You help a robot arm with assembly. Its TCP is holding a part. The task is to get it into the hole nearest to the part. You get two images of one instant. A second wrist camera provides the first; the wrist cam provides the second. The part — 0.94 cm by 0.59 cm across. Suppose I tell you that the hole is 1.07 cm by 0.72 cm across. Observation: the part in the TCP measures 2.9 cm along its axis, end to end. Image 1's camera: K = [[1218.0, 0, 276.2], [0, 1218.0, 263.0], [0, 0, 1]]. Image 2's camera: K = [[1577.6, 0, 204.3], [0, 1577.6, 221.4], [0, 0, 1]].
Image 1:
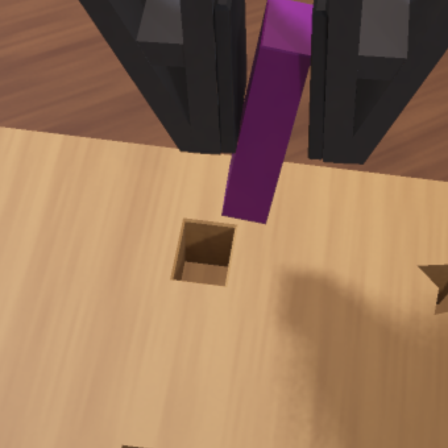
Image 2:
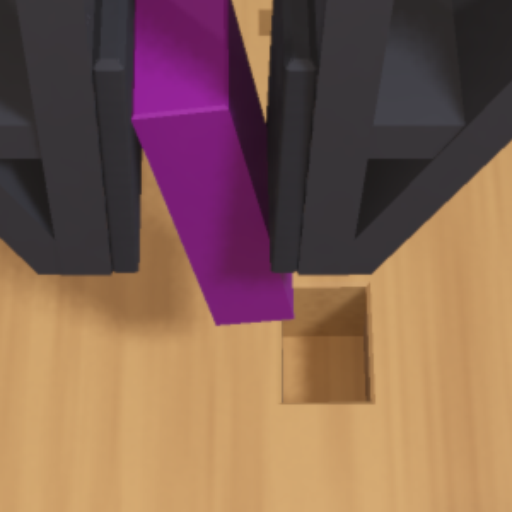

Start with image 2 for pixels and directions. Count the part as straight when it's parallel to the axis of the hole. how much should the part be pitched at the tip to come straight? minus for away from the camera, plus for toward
+2°

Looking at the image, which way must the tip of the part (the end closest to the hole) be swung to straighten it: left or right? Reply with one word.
left

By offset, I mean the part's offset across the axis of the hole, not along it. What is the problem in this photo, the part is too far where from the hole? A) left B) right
A

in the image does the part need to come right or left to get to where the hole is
right

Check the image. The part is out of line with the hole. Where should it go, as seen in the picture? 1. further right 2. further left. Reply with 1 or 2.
1
